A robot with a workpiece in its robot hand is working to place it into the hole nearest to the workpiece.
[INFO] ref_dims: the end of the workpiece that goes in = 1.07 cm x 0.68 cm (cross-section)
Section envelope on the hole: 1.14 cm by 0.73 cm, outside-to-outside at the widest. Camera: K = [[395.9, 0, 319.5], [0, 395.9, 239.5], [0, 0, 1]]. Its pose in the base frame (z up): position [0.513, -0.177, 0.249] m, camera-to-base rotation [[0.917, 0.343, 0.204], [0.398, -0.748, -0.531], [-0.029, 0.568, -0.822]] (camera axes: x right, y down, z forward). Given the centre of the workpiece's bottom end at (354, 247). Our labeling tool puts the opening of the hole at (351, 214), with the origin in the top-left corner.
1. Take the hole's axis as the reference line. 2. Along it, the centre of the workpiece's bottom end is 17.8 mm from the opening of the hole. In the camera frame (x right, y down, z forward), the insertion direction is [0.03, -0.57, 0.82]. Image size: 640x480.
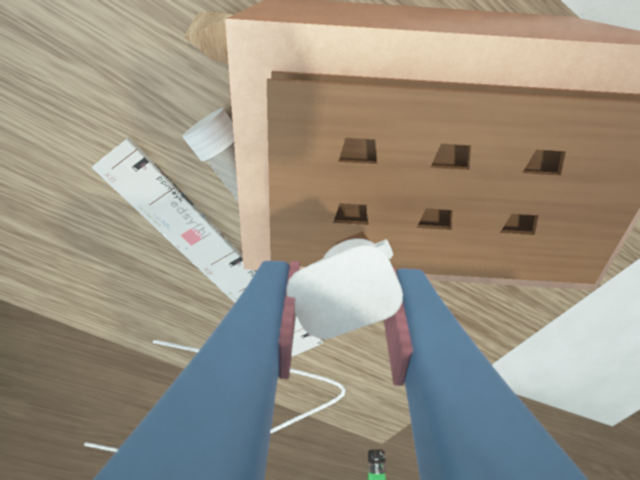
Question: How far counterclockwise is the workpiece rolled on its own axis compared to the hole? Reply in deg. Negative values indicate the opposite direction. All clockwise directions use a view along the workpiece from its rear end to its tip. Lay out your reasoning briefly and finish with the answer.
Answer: Across its tip, its midline runs from (338, 253) to (371, 240)
Matched to the hole, that would run from (337, 245) to (372, 249)
So it's rolled about 30° counterclockwise
Answer: 30
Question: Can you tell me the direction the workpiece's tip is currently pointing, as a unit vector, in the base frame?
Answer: [0.25, -0.30, -0.92]
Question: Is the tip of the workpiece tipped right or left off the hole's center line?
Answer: Right
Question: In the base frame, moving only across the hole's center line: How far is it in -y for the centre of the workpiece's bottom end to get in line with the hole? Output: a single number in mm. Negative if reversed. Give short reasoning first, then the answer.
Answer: Move right ≈ -0.1 mm, along [0.87, 0.50, 0.00]
Move away from the camera ≈ 0.0 mm, along [0.50, -0.87, 0.00]
y: -0.1 × 0.5 + 0.0 × -0.87 = 0.0 mm
Answer: 0.0
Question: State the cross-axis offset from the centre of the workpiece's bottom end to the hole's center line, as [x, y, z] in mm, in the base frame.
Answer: [-0.1, -0.1, 0.0]
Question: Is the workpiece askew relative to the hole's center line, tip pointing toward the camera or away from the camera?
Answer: Away
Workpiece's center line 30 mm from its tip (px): (346, 280)
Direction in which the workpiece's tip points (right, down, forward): [0.14, -0.21, 0.97]
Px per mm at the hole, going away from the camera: 2.7
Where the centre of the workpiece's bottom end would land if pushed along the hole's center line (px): (352, 214)
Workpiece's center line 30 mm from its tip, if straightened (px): (360, 328)
